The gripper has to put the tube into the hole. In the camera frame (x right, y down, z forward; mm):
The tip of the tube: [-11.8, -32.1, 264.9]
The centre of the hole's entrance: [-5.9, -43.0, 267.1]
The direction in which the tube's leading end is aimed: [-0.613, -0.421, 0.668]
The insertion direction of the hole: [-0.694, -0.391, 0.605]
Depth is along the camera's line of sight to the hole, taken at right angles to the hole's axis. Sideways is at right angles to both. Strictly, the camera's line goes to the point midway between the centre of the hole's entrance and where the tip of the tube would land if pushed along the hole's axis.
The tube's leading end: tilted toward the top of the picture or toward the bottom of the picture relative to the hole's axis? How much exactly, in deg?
Up, 3.0°
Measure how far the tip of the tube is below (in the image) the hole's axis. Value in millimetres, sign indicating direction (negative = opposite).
12
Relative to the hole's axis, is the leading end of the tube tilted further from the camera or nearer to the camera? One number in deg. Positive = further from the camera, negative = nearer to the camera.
5.3
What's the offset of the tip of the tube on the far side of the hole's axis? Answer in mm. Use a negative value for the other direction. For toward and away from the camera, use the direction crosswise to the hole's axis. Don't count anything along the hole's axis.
-3
